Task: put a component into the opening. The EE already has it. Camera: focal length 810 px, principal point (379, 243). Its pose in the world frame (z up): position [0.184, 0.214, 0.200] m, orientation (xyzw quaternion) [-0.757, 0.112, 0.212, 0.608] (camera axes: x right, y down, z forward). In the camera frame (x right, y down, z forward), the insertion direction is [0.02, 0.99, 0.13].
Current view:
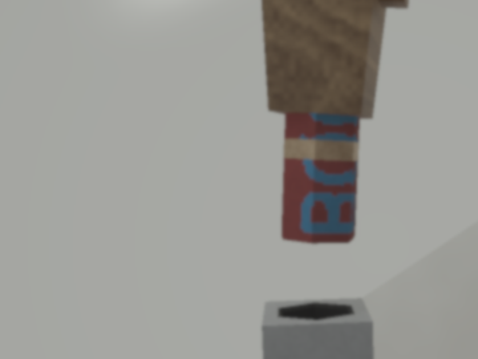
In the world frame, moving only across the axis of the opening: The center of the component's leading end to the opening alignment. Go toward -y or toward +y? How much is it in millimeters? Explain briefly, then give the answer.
Move to the right ≈ -0.6 mm, along [0.88, 0.17, -0.45]
Move away from the viewer ≈ 5.5 mm, along [-0.20, 0.98, -0.02]
y: -0.6 × 0.17 + 5.5 × 0.98 = 5.3 mm
Final answer: +y, 5.3 mm
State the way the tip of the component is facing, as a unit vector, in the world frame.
[-0.48, -0.13, -0.87]
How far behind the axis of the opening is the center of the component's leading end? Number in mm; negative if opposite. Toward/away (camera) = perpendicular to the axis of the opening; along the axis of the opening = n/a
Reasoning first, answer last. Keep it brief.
Tip at (318, 239), opening at (315, 310)
Gap along the axis ≈ 9.7 mm
Pushed straight in, it lands at (320, 320)
Its miss has a component of 9.6 px toward the viewer
Scale that way ≈ 1.74 px/mm
Offset = 9.6 / 1.74 = 5.5 mm
Final answer: -5.5
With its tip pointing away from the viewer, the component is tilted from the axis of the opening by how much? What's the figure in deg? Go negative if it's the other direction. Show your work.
Tip at (318, 239)
20 mm back along its center line: (324, 67)
If it were straight, that would be at (314, 66)
The difference has a component of 0.2 px away from the viewer
At about 0.77 px/mm, that's 0.2 / 0.77 = 0.3 mm
Its rear end leans asin(0.3 / 20) = 1° that way, so its tip points toward the viewer
Final answer: -1
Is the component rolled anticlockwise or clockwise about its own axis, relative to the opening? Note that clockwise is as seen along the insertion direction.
clockwise
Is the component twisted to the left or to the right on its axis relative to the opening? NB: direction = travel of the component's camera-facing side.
left
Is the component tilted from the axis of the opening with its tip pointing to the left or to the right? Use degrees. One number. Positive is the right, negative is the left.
-4
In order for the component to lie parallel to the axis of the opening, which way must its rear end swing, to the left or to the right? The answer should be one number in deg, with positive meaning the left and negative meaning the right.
4
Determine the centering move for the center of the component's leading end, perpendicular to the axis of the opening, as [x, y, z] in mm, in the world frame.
[-1.6, 5.3, 0.1]
